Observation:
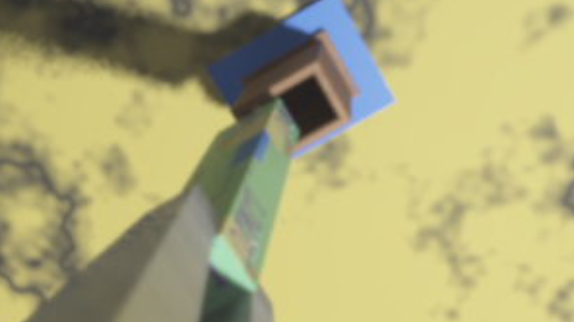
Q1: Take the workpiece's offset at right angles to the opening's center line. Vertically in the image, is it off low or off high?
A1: Low

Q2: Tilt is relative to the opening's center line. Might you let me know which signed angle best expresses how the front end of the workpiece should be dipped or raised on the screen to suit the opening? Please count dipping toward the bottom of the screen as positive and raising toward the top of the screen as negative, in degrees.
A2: +2°

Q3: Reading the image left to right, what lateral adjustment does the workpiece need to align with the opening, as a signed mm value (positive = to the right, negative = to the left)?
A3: +7.4 mm
